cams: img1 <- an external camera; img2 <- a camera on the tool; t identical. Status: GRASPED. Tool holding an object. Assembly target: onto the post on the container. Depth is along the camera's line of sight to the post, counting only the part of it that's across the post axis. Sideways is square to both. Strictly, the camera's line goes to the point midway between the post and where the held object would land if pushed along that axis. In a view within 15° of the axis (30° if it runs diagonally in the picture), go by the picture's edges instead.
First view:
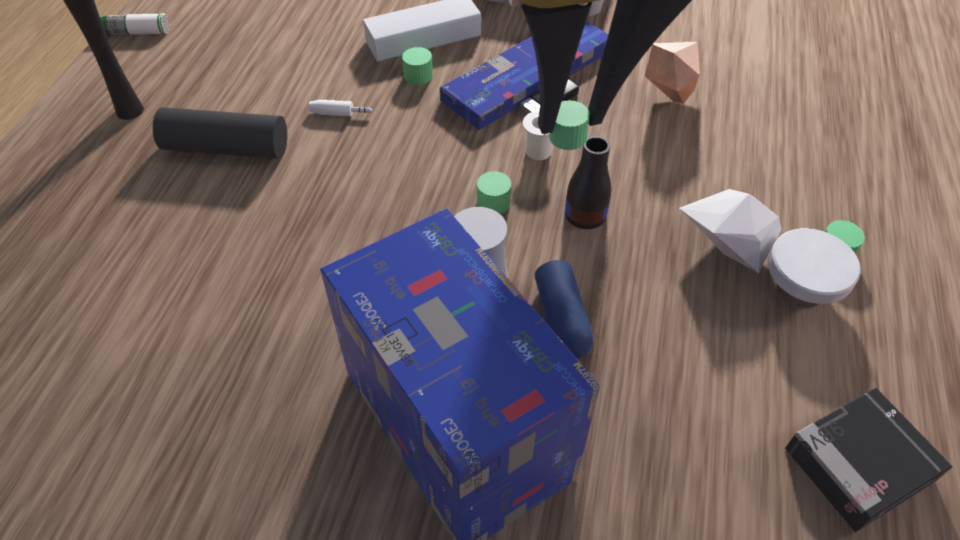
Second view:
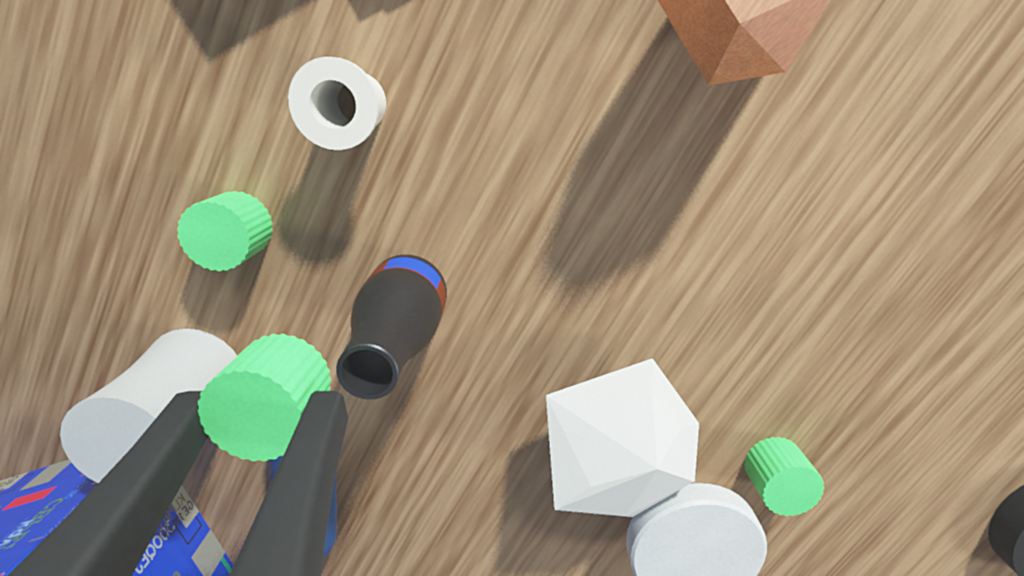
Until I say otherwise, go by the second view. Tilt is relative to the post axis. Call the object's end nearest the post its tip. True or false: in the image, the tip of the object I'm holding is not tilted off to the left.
True
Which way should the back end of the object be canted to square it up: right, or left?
It should be canted right.
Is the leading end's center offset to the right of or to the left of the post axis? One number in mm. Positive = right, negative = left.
-15
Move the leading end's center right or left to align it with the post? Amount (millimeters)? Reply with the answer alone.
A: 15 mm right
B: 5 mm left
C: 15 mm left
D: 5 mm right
A
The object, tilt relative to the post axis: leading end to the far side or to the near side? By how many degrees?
Near side, 1°
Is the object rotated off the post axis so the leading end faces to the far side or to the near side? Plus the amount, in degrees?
Near side, 1°
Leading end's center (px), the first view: (568, 137)
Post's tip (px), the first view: (596, 144)
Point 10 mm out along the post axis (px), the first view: (599, 130)
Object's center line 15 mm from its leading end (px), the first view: (569, 115)
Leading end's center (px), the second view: (285, 375)
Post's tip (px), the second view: (367, 372)
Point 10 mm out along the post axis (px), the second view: (356, 394)
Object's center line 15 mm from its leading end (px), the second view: (254, 412)
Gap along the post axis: 7 mm
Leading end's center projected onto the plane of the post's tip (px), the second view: (296, 361)
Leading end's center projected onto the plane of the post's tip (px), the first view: (566, 146)
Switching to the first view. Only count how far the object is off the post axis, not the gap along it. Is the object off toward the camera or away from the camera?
toward the camera
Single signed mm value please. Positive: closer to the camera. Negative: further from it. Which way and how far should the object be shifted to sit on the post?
-4
